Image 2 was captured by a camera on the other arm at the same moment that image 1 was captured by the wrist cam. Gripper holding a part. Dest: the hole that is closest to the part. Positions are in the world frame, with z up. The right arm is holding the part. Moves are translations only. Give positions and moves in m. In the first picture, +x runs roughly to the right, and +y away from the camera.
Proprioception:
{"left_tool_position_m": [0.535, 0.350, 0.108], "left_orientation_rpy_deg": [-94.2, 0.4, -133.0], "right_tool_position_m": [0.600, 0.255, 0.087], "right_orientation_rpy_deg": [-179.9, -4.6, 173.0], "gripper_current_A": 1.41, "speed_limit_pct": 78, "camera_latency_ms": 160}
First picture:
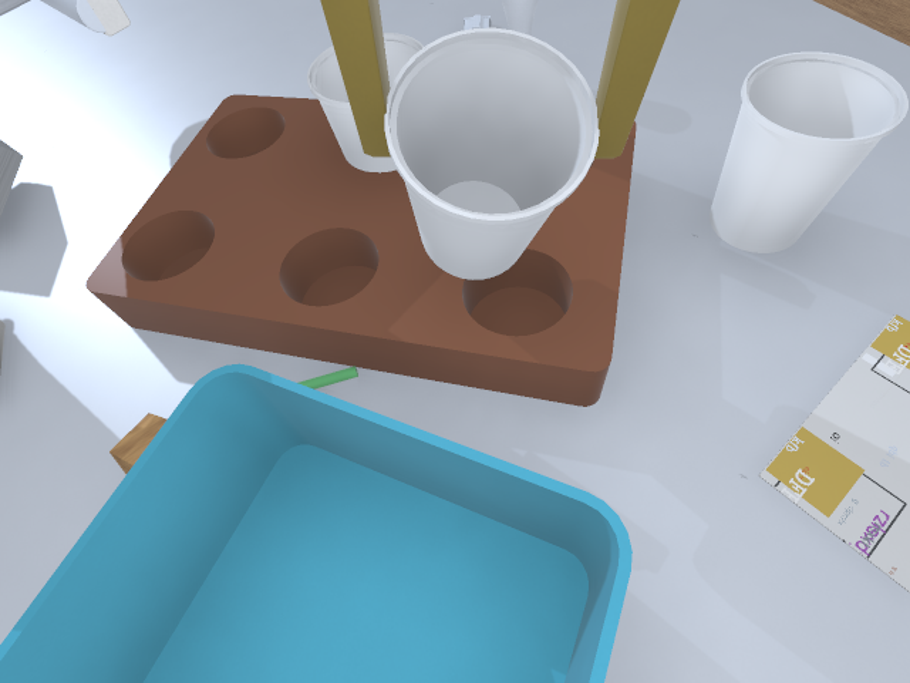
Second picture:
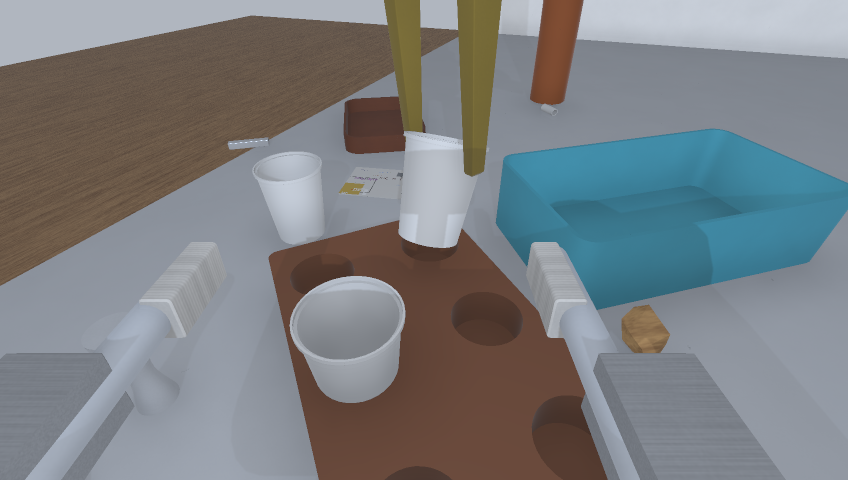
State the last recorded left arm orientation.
[-94.2, 0.4, -133.0]
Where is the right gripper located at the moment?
[0.600, 0.255, 0.087]
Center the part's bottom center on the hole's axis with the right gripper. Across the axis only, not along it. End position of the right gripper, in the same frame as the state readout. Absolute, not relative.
[0.612, 0.242, 0.087]
